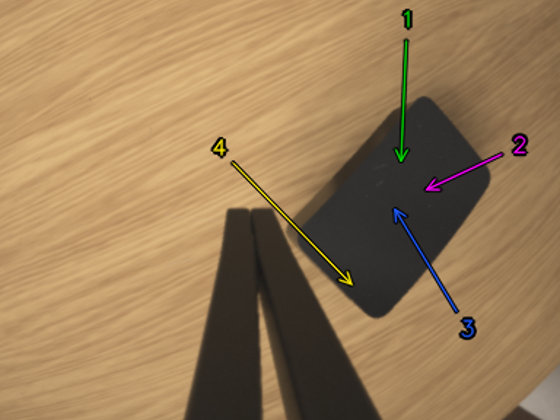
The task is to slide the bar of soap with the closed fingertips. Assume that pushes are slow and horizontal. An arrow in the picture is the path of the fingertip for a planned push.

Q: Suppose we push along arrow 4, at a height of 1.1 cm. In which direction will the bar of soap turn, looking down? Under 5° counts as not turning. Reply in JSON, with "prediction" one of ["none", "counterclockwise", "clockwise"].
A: {"prediction": "counterclockwise"}
